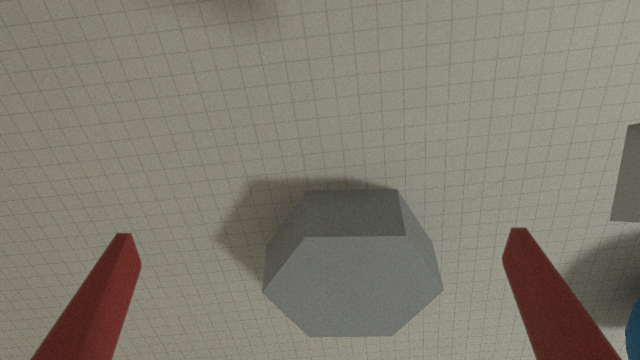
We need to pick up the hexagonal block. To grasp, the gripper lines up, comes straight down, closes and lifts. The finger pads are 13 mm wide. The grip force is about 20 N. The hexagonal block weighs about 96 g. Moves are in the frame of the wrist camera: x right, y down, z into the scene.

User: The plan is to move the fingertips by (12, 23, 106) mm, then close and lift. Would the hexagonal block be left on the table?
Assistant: No.

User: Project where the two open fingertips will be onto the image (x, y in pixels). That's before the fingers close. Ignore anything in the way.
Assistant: (246, 267) and (447, 264)
